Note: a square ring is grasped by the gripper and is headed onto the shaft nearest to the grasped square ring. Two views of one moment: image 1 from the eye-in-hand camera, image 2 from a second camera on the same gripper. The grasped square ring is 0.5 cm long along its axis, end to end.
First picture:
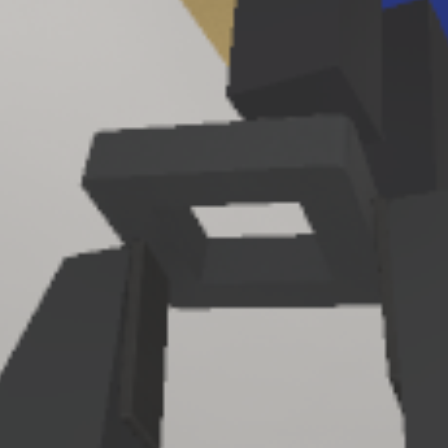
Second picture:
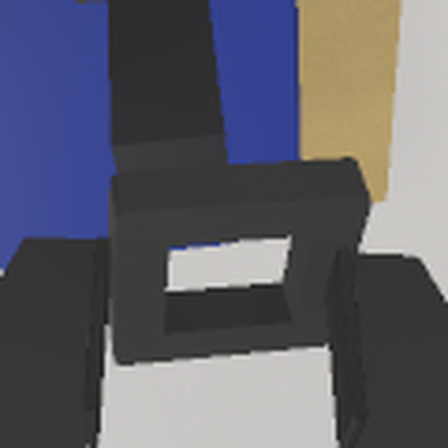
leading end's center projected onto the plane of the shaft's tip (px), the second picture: (218, 179)
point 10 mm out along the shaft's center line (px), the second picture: (180, 263)

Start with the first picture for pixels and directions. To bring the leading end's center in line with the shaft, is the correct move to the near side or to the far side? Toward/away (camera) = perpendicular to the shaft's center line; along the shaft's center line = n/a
near side
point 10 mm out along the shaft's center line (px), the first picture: (301, 213)

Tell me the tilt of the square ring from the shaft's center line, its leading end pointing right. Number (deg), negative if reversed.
4.3

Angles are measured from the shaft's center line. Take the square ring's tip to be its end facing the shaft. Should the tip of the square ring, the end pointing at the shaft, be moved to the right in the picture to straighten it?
No
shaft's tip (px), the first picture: (305, 119)

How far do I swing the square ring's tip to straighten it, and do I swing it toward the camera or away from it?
3.3°, away from the camera

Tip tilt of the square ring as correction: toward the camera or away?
As correction, the tip should be tilted 3.3° away from the camera.
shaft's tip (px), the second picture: (174, 178)
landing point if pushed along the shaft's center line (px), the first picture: (259, 124)

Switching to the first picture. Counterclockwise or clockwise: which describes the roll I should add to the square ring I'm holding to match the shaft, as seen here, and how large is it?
Counterclockwise, 9.8°.

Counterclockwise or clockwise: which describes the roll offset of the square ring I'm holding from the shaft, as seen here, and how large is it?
Clockwise, 9.8°.
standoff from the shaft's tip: 7.9 mm
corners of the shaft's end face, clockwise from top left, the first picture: (225, 96), (338, 65), (382, 140), (276, 166)
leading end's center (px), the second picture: (225, 245)

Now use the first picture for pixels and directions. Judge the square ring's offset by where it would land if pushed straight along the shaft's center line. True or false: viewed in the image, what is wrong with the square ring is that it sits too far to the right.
False

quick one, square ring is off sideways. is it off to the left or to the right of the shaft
to the left
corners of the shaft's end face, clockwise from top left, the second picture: (110, 146), (225, 133), (233, 208), (128, 220)
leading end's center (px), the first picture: (254, 197)
